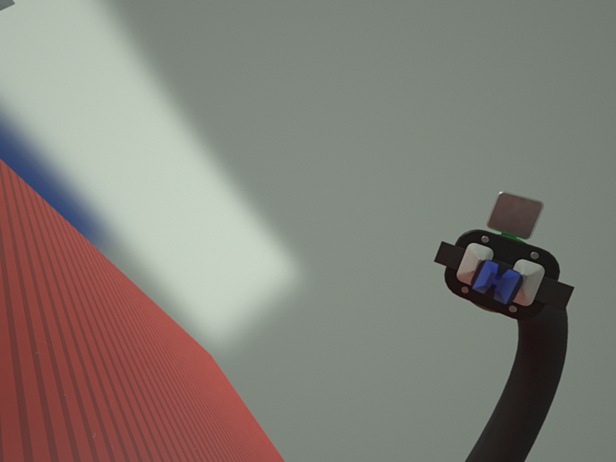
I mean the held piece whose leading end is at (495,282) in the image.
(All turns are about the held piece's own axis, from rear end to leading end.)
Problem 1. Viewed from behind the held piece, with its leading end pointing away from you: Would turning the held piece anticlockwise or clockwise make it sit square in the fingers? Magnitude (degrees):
Clockwise, 4 degrees
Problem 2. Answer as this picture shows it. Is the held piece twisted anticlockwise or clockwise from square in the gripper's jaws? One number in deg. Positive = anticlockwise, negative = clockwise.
-4
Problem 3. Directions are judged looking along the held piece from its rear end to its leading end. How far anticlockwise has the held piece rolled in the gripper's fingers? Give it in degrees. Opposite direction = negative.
4
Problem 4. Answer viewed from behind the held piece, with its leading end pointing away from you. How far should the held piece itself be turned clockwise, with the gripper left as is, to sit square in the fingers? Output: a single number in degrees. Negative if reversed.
4
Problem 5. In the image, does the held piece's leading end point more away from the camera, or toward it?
Toward
